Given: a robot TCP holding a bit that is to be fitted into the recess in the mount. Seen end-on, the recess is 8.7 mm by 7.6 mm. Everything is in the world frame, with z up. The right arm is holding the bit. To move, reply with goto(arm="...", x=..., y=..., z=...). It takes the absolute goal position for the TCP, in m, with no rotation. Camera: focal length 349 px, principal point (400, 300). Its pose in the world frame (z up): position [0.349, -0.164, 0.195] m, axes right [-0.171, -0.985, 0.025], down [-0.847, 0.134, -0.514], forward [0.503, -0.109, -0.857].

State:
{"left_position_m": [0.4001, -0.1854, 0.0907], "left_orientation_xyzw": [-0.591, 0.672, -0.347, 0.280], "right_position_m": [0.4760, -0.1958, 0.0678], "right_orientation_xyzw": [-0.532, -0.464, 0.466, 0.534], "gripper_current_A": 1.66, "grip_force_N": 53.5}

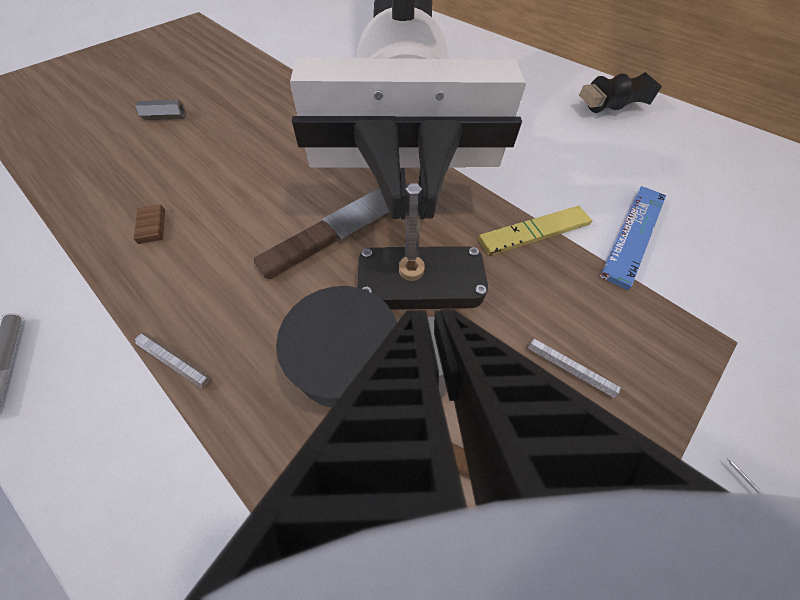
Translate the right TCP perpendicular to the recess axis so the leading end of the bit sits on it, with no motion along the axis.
goto(arm="right", x=0.4745, y=-0.1960, z=0.0678)

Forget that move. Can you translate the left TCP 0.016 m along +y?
goto(arm="left", x=0.4001, y=-0.1694, z=0.0907)

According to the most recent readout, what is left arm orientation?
[-0.591, 0.672, -0.347, 0.280]
